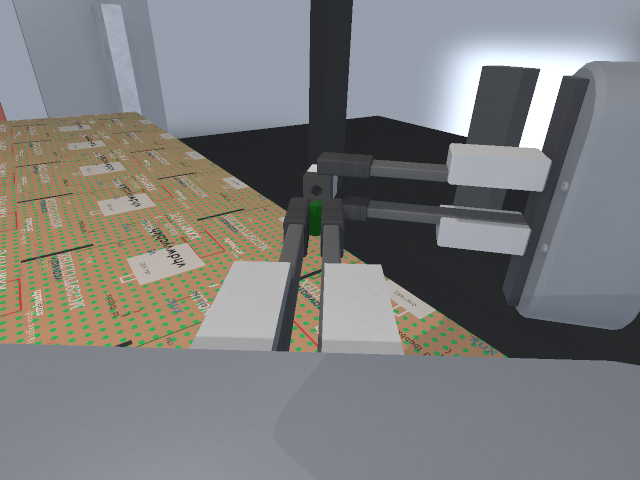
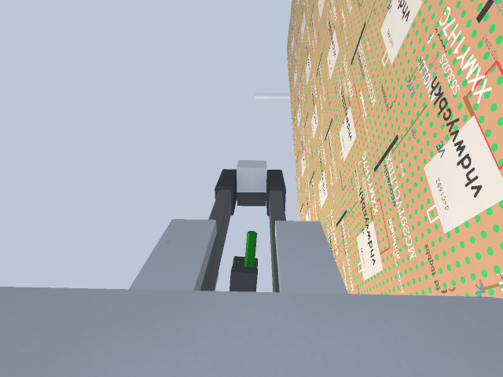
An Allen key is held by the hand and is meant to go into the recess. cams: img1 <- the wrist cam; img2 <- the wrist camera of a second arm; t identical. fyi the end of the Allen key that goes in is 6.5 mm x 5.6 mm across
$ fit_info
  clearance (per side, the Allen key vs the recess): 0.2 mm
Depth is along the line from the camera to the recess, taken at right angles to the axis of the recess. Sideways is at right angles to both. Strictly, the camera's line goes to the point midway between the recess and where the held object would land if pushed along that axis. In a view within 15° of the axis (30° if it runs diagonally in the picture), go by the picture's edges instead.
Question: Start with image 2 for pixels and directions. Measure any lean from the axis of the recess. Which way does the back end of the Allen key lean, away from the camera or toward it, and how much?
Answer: Toward the camera, 10 degrees.
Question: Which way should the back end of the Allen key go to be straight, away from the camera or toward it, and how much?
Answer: Away from the camera, 10 degrees.
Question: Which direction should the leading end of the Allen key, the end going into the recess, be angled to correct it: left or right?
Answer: left
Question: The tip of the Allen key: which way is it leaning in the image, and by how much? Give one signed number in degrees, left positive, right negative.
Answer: -5°
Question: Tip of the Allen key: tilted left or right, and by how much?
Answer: Right by 5°
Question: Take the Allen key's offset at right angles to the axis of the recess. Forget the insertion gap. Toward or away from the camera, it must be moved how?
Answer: Away from the camera
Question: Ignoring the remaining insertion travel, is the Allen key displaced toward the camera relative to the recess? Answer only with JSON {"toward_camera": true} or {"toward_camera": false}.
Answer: {"toward_camera": true}
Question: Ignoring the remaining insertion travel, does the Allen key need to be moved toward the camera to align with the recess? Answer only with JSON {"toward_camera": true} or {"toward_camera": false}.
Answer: {"toward_camera": false}
